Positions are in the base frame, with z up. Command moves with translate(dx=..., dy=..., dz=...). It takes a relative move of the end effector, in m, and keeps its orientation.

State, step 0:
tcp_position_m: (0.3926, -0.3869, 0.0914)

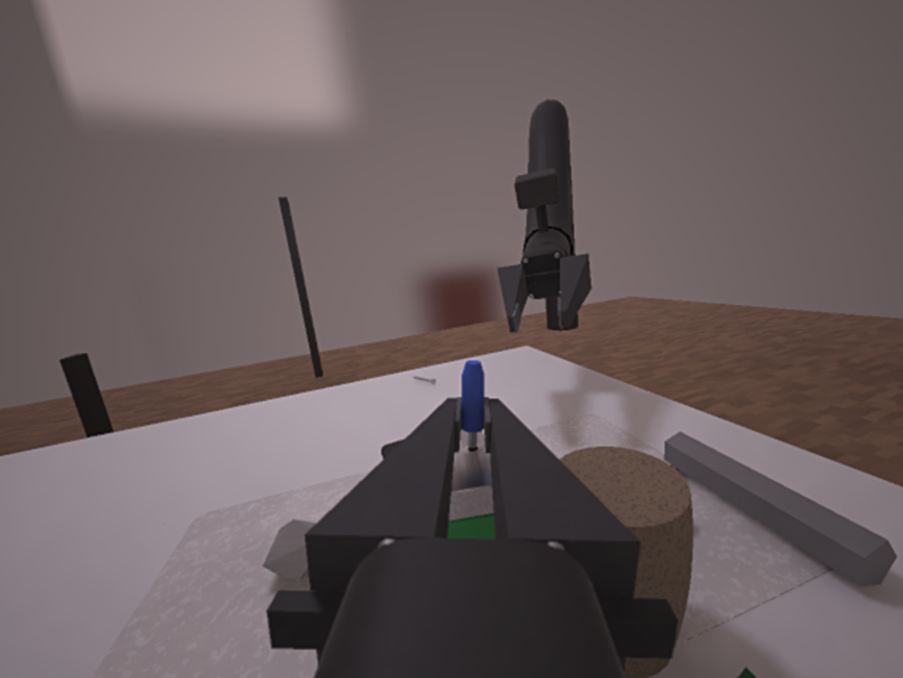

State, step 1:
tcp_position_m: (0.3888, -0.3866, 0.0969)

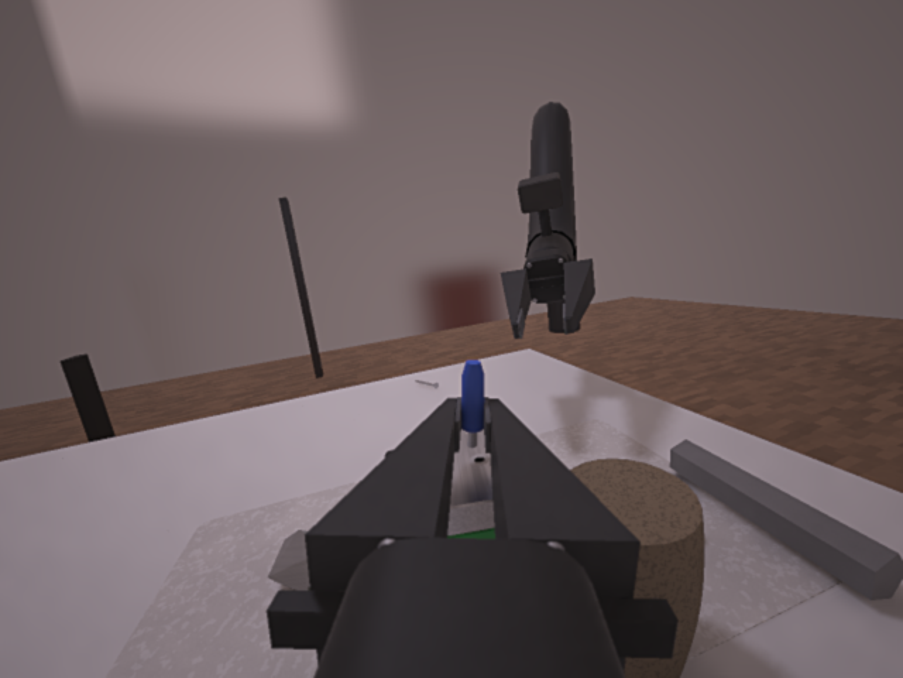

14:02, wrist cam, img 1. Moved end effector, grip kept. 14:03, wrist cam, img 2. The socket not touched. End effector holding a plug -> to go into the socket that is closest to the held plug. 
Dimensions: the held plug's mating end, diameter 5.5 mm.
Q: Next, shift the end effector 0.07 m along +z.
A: translate(dx=0.0000, dy=0.0000, dz=0.0700)
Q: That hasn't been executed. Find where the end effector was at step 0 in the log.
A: (0.3926, -0.3869, 0.0914)
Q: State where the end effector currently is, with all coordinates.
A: (0.3888, -0.3866, 0.0969)
